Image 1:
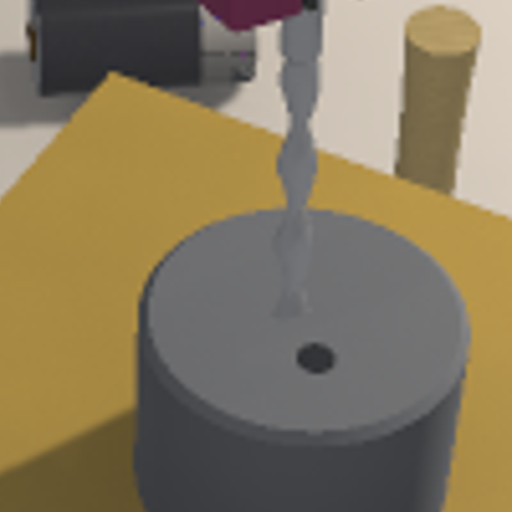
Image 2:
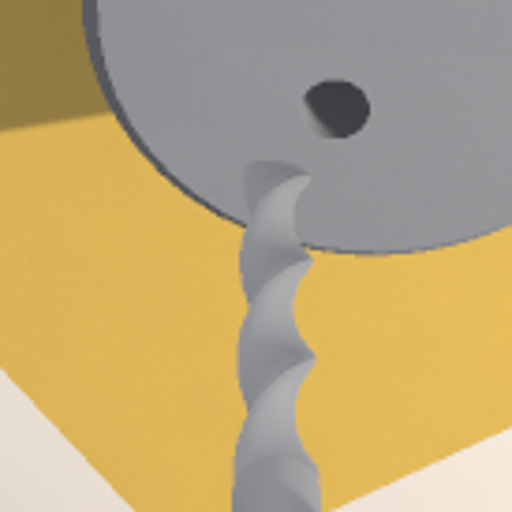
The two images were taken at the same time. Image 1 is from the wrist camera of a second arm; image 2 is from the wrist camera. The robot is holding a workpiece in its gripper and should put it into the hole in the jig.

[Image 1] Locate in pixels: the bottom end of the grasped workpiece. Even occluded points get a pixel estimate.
(290, 312)
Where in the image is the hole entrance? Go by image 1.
(316, 358)
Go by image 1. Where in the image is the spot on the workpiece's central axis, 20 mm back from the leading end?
(295, 188)
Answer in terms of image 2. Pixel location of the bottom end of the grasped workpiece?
(276, 174)
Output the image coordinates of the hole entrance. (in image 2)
(335, 109)
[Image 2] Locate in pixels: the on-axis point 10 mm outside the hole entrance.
(333, 180)
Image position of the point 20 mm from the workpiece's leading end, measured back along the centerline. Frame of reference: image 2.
(276, 311)
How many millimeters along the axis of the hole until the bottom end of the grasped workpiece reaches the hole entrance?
10 mm
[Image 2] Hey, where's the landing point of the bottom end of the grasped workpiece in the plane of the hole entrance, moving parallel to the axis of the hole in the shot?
(280, 102)
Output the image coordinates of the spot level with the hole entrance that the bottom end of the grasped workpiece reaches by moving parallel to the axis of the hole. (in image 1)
(286, 366)
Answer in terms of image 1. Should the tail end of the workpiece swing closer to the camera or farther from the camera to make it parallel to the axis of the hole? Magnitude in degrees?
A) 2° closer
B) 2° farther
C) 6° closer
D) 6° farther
C
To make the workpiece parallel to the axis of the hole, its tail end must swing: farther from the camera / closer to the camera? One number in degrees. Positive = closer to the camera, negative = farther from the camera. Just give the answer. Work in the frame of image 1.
6
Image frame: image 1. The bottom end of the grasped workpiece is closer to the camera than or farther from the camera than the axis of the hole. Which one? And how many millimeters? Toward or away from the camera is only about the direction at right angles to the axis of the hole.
2 mm closer
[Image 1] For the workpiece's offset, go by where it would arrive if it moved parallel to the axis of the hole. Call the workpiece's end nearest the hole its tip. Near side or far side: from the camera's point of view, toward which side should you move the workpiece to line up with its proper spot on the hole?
Far side
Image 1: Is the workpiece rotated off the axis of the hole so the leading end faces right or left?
right
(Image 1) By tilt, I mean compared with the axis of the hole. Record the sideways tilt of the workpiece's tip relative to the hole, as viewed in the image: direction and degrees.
Right, 2°
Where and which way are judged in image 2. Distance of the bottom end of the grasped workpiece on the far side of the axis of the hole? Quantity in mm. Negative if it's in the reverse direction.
0
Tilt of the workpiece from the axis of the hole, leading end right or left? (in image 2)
left
